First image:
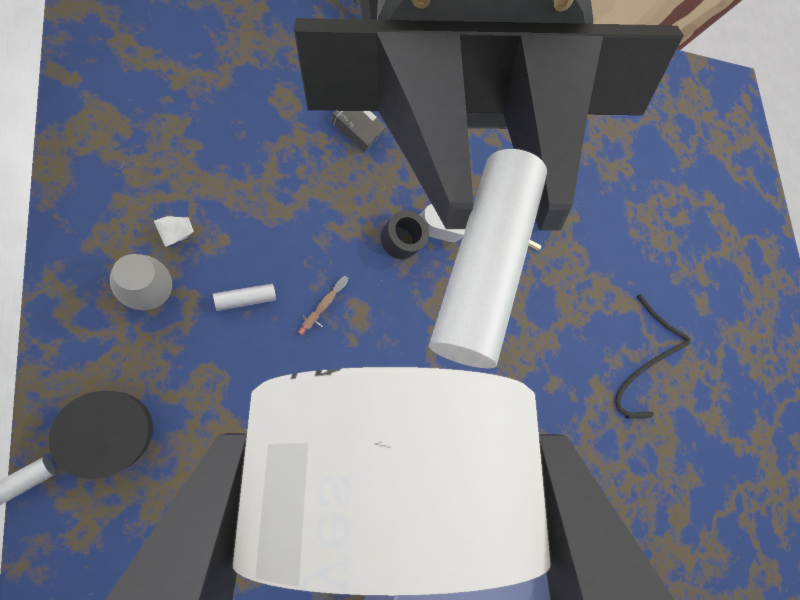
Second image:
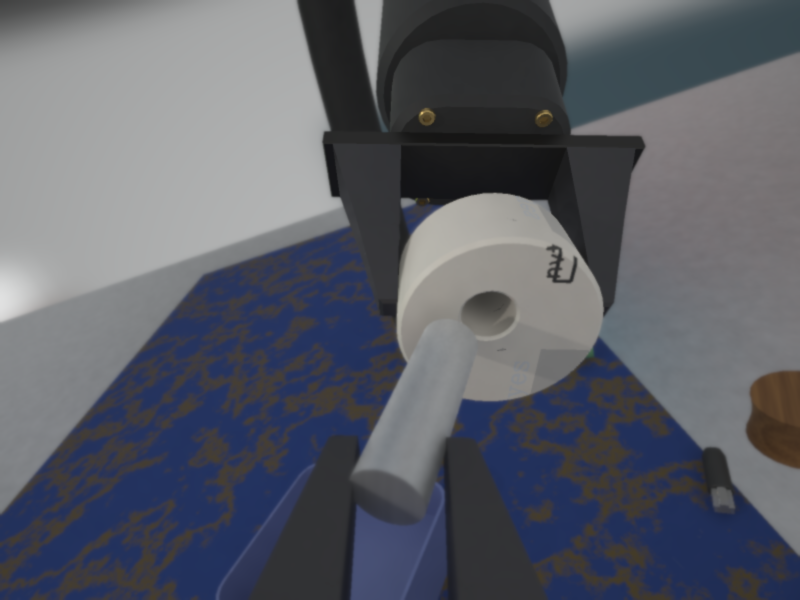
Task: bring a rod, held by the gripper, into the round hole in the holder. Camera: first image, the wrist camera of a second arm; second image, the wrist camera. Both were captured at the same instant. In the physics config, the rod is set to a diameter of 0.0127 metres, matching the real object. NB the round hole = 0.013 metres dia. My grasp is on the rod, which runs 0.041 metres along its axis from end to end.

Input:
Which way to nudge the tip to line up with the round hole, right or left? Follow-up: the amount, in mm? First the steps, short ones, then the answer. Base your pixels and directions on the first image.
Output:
Tip at [462, 355], round hole at [410, 390]
Gap along the axis ≈ 6.8 mm
Pushed straight in, it lands at [463, 393]
Its miss has a component of 52.8 px right
Scale that way ≈ 5.75 px/mm
Offset = 52.8 / 5.75 = 9.2 mm
Answer: 9.2 mm left

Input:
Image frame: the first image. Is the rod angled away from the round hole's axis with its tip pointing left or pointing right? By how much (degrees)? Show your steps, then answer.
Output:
Tip at [462, 355]
30 mm back along its center line: [502, 216]
If it were straight, that would be at [456, 211]
The difference has a component of 46.0 px right
At about 4.99 px/mm, that's 46.0 / 4.99 = 9.2 mm
Its back end leans asin(9.2 / 30) = 18° that way, so its tip points left
Answer: 18 degrees left

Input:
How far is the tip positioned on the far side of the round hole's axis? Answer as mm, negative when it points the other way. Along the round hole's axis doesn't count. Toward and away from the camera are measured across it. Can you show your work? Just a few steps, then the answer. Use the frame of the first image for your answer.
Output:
The first image: tip at [462, 355], round hole at [410, 390]
The second image: tip at [449, 342], round hole at [489, 316]
Let g be the gap along the axis, d the offset away from the first image's camera, and s the offset to the right in the first image
s ≈ 9.2 mm
In the first image it looks 6.2 mm out along the axis: 0.99 g - 0.16 d + 0.01 s = 6.2
In the second image it looks 3.7 mm out along the axis: 0.6 g + 0.74 d - 0.31 s = 3.7
Solving: g = 6.7 mm, d = 3.4 mm
Answer: 3.4
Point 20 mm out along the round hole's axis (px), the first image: [410, 282]
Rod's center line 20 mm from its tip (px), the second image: [425, 403]
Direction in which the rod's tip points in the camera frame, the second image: [0.32, -0.52, 0.80]
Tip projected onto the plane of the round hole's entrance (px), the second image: [447, 324]
